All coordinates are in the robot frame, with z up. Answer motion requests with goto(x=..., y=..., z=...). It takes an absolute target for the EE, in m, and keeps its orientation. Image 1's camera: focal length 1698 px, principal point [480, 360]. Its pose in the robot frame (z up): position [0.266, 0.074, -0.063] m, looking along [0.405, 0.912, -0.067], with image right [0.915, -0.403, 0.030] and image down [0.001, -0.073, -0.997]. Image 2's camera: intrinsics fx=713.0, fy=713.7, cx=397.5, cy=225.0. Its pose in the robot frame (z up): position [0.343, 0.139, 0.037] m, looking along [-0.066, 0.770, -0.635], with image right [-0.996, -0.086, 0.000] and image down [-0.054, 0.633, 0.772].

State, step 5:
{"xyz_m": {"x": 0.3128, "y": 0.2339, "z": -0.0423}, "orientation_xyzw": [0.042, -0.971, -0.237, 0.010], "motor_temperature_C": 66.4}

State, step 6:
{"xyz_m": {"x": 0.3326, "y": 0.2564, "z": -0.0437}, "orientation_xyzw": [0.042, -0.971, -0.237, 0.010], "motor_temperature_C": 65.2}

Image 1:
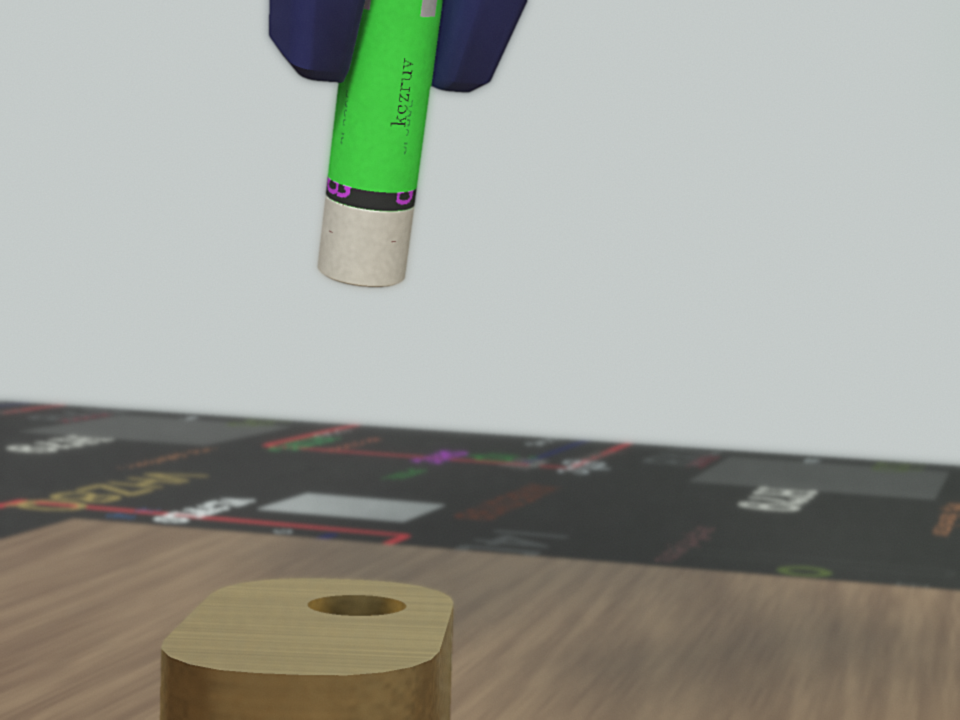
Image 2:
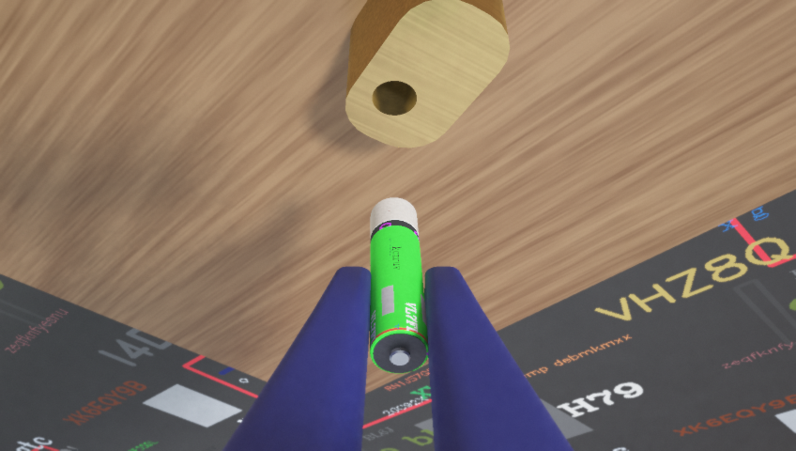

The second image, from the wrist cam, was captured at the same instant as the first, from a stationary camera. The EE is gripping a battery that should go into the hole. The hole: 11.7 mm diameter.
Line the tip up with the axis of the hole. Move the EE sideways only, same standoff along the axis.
goto(x=0.3326, y=0.2549, z=-0.0437)
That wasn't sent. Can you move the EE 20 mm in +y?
goto(x=0.3326, y=0.2764, z=-0.0437)
